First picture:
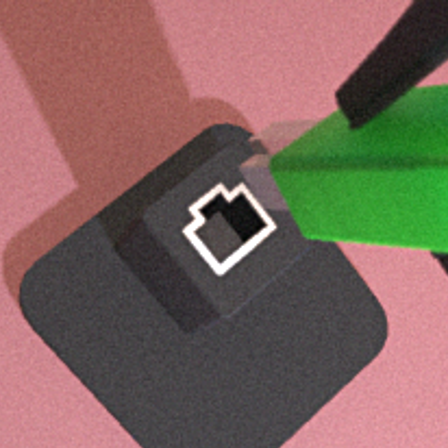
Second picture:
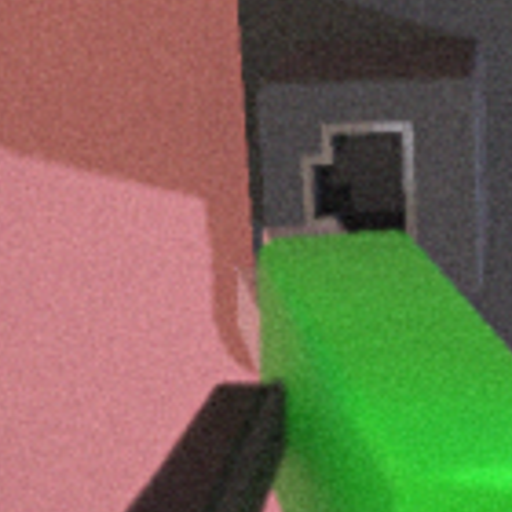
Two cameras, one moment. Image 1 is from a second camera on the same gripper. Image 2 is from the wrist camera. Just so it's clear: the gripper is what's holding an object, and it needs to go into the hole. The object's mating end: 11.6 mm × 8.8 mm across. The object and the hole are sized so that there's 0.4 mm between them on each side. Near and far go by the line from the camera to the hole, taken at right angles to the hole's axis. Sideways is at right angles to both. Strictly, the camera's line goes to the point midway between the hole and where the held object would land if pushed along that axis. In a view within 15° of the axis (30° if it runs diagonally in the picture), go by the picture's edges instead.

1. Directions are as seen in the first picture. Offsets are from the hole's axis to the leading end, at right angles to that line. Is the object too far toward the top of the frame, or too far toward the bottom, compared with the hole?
Too far toward the top

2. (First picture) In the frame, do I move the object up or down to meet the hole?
down

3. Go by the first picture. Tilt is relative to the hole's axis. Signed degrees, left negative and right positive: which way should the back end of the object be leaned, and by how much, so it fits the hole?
-11°

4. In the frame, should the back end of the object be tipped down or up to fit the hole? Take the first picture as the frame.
up

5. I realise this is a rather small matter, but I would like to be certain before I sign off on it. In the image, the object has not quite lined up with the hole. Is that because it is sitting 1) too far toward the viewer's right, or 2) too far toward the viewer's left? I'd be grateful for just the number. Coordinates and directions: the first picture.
2

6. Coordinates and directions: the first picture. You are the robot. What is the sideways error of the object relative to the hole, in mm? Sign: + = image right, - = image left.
-2 mm
